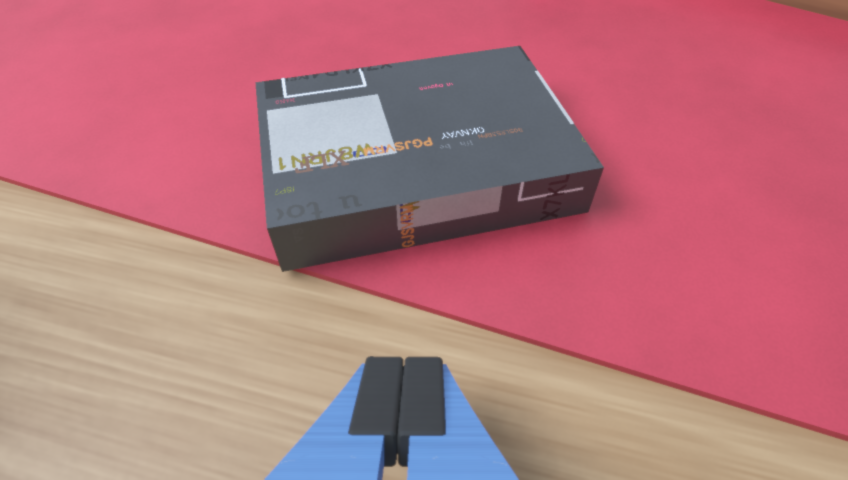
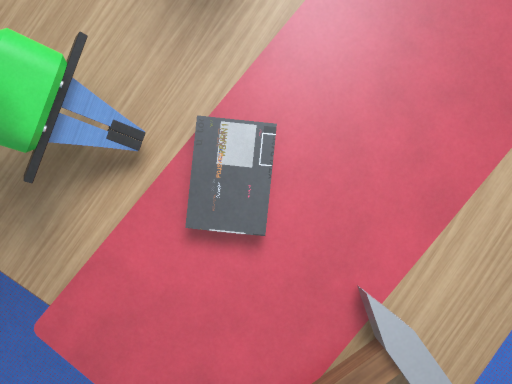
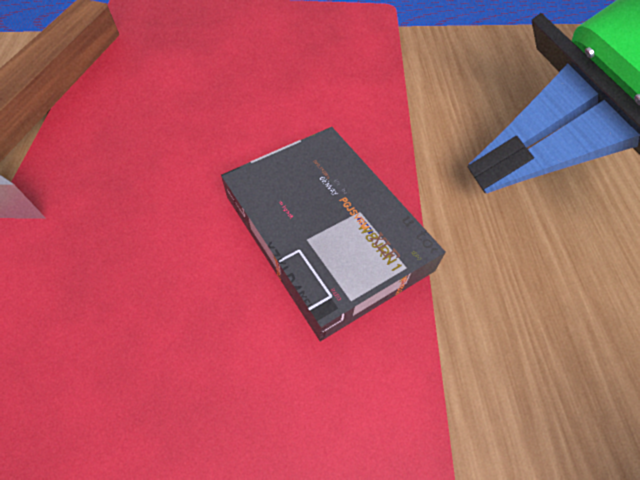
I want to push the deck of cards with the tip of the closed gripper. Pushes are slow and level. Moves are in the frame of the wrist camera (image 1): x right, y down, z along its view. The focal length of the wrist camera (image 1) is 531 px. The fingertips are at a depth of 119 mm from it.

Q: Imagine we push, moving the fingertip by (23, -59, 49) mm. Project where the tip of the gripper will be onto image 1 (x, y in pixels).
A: (483, 145)

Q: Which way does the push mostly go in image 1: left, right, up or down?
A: up

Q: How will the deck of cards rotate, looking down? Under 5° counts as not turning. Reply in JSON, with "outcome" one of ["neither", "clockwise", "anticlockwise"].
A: {"outcome": "anticlockwise"}
